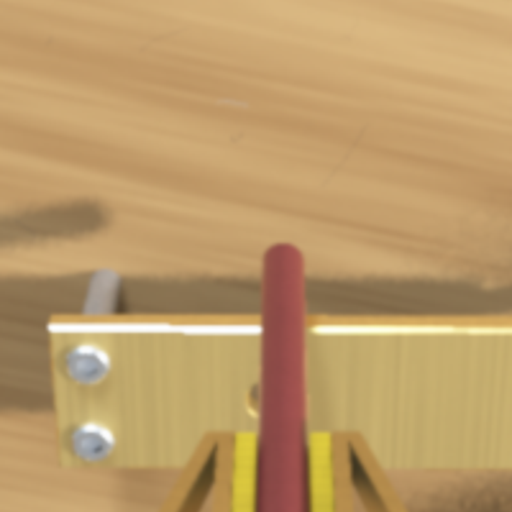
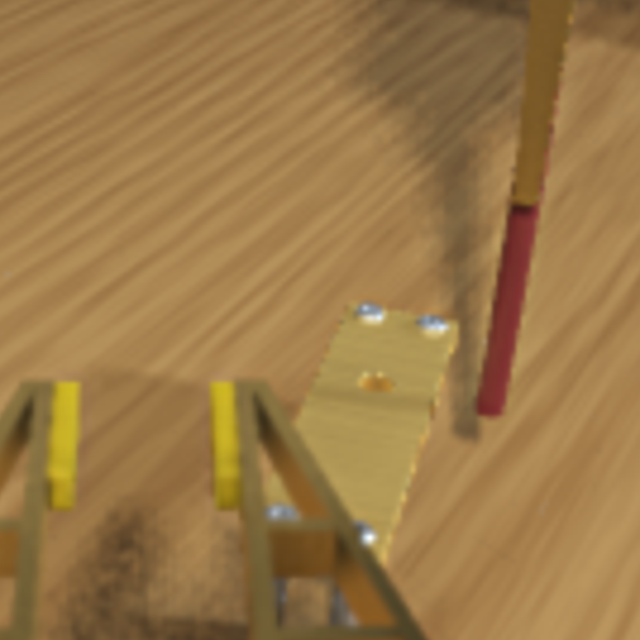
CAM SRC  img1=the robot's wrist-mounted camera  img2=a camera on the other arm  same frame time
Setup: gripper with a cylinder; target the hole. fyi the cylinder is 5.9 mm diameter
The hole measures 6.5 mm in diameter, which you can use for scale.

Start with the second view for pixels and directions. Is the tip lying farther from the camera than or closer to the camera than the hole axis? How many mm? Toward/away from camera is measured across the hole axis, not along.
Closer, 3.9 mm

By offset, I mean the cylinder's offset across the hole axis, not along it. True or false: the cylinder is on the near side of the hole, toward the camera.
True

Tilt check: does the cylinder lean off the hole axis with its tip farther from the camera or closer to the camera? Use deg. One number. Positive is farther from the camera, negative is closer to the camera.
0

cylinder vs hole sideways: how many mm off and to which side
22.7 mm, right

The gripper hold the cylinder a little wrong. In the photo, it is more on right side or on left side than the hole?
Right side
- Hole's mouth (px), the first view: x=268, y=400
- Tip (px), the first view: x=283, y=261
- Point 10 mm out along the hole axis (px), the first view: x=268, y=437
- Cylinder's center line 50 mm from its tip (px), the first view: x=283, y=459
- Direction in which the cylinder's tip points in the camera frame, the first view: [0.00, -0.45, 0.89]
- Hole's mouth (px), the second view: x=377, y=383
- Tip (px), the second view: x=489, y=410
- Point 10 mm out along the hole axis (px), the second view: x=383, y=339
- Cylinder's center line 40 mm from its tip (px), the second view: x=521, y=225
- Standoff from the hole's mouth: 0.2 mm
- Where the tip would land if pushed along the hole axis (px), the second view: x=489, y=410
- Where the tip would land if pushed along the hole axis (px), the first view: x=283, y=261

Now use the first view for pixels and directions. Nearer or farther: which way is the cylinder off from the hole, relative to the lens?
Nearer

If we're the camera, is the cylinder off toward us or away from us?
toward us
